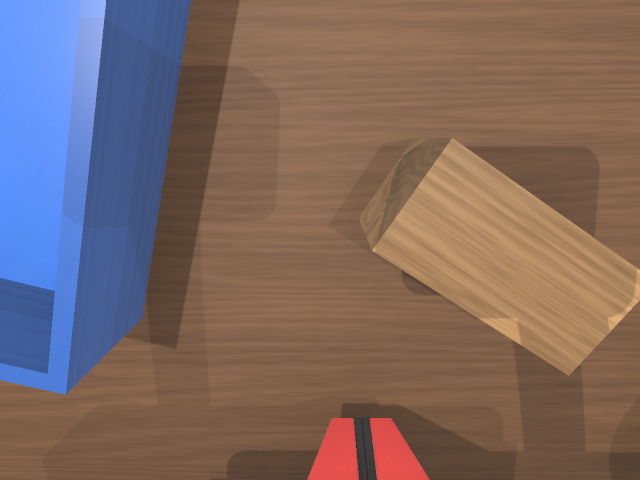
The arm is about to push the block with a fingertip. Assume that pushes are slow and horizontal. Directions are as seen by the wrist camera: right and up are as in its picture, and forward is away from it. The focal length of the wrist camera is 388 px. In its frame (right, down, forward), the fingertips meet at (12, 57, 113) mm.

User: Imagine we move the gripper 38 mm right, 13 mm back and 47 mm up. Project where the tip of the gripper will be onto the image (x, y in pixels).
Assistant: (511, 281)

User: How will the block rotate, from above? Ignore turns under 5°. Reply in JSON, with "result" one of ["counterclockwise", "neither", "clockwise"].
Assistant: {"result": "counterclockwise"}
